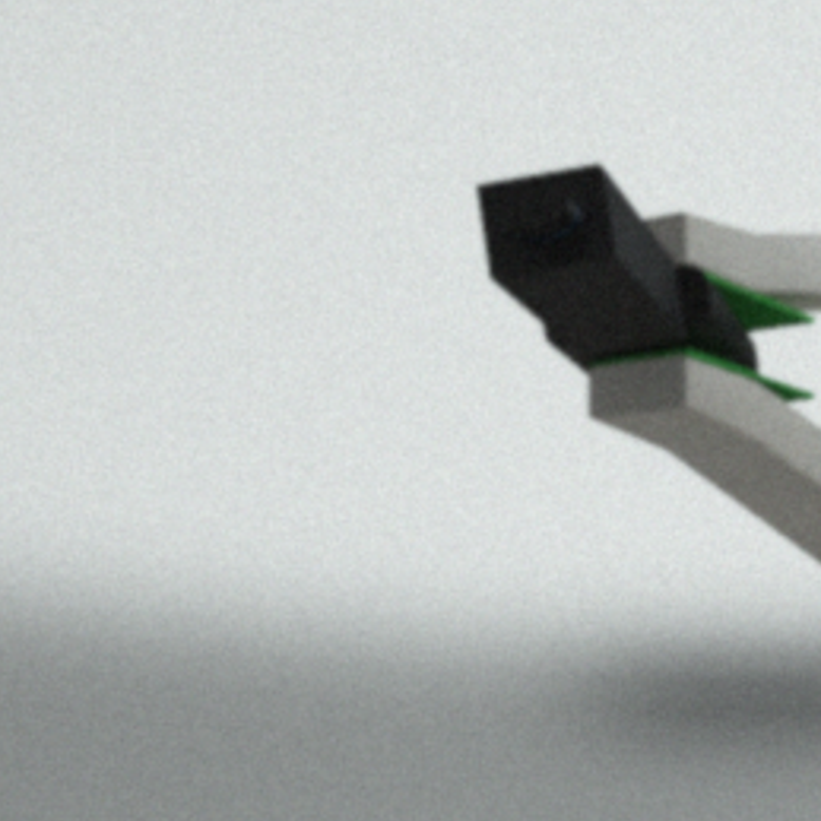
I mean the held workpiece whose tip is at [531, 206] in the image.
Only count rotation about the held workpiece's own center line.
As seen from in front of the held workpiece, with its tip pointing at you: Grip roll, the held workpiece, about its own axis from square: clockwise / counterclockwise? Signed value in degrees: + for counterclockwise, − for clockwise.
9

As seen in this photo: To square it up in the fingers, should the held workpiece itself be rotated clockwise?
Yes
